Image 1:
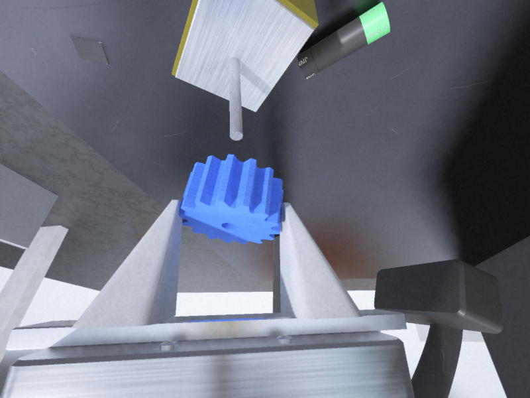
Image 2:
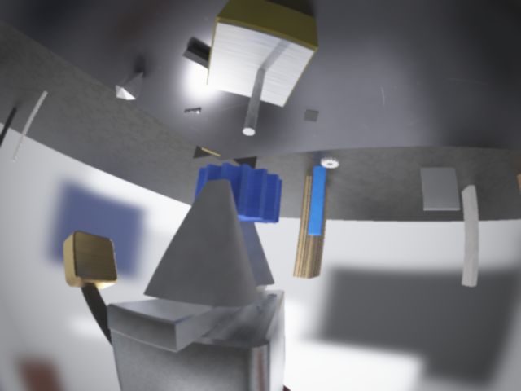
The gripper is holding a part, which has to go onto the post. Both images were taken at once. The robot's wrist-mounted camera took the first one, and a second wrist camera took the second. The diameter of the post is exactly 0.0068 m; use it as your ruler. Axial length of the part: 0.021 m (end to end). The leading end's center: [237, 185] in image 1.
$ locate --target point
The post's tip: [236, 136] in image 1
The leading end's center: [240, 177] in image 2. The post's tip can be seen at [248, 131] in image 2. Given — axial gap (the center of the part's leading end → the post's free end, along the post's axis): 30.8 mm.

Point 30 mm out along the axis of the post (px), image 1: [237, 183]
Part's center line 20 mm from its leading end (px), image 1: [230, 223]
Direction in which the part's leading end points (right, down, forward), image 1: [0.10, -0.86, 0.50]
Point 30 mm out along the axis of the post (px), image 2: [240, 176]
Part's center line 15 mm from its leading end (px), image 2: [236, 206]
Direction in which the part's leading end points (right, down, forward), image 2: [0.10, -0.98, 0.20]
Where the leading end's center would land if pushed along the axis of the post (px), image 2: [248, 131]
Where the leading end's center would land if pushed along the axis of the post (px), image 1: [236, 136]

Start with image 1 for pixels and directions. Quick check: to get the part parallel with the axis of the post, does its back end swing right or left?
Right

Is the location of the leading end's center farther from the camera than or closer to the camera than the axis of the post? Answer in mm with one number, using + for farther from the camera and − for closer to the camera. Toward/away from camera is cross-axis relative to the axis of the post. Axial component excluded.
0.0
